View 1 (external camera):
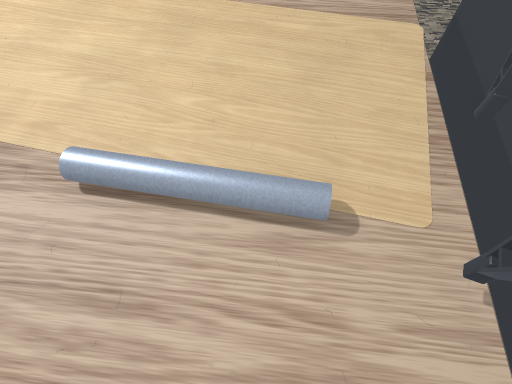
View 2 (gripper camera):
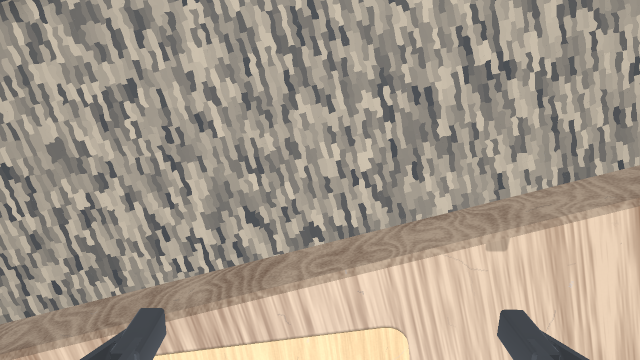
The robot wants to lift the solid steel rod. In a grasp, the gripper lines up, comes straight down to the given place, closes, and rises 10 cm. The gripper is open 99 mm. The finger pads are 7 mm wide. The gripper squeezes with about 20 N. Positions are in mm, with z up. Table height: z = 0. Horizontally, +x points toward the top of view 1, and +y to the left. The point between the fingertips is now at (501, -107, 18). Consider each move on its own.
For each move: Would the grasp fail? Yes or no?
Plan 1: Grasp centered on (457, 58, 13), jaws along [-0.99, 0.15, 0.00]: Yes
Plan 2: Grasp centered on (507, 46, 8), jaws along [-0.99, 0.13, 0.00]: No
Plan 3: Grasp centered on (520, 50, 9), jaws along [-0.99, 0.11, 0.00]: No
